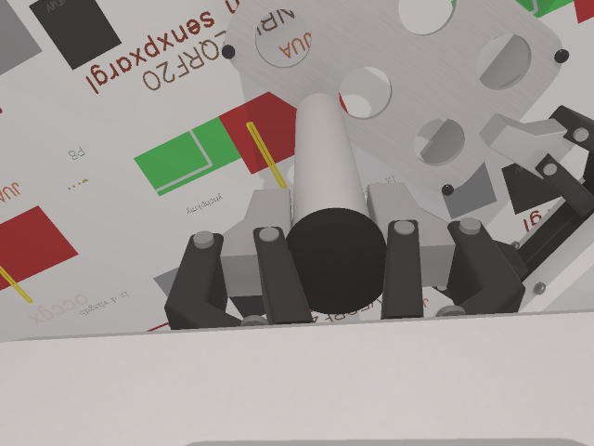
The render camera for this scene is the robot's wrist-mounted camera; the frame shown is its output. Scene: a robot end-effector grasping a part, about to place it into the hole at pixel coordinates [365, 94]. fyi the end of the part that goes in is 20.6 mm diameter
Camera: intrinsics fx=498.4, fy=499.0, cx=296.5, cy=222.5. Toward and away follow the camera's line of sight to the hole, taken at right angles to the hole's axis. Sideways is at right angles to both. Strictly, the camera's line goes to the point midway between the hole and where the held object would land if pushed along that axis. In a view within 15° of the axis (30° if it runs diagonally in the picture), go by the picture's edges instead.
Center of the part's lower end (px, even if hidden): [319, 115]
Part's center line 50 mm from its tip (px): [323, 155]
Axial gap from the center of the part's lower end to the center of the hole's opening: 10 mm
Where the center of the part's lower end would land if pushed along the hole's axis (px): [317, 109]
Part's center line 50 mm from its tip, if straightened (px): [327, 157]

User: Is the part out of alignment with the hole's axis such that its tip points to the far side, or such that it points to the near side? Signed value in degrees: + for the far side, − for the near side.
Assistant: 1

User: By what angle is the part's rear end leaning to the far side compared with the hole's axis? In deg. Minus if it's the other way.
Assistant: -1

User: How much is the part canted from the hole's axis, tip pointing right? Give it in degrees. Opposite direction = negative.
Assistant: 1

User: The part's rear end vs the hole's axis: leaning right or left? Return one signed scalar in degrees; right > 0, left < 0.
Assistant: -1
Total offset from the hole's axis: 23 mm
